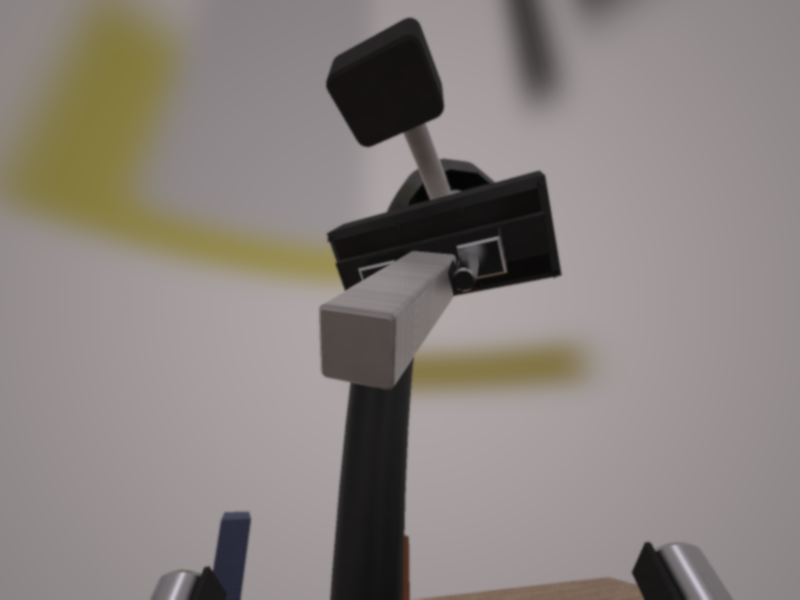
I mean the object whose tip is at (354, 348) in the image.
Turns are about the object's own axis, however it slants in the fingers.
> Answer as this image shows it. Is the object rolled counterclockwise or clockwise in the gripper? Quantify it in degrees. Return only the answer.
clockwise, 17°
